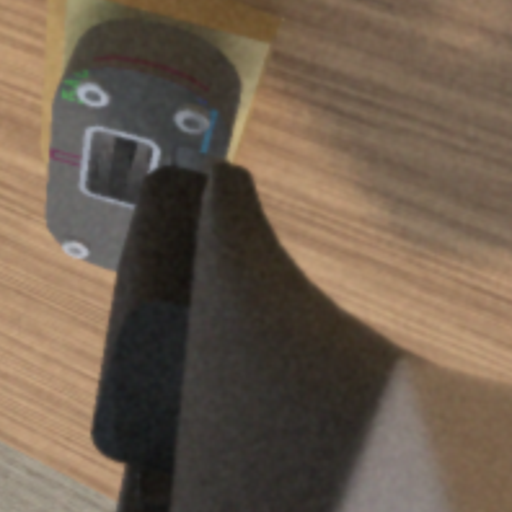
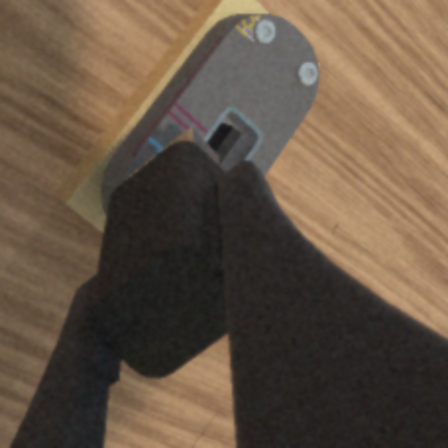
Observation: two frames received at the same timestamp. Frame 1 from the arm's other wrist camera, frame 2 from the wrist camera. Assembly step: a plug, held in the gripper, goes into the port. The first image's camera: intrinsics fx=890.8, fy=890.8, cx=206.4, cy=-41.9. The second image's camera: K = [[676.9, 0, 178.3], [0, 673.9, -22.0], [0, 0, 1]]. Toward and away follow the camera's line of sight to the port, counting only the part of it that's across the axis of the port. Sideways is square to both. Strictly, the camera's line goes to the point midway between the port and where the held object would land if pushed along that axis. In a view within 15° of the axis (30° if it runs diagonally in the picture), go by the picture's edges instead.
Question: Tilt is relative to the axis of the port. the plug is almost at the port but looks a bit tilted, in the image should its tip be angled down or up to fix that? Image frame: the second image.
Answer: its tip should be angled down.

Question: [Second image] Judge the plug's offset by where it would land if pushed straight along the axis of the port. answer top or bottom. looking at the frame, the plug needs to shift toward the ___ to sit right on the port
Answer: top

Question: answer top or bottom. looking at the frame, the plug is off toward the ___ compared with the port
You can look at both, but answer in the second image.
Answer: bottom

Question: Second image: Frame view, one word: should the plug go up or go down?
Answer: up

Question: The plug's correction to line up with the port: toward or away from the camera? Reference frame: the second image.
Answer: Away

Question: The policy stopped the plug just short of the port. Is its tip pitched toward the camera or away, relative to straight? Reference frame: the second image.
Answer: Its tip is pitched away from the camera.

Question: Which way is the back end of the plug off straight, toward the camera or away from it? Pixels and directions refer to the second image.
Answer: Toward the camera, by 14°.

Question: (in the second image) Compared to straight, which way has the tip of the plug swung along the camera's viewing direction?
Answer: Away from the camera

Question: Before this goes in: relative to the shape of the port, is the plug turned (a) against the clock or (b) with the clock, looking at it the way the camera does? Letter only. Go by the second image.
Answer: b

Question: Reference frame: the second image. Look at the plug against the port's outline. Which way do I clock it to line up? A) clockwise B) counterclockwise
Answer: B

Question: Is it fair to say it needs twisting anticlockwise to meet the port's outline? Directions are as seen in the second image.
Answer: Yes
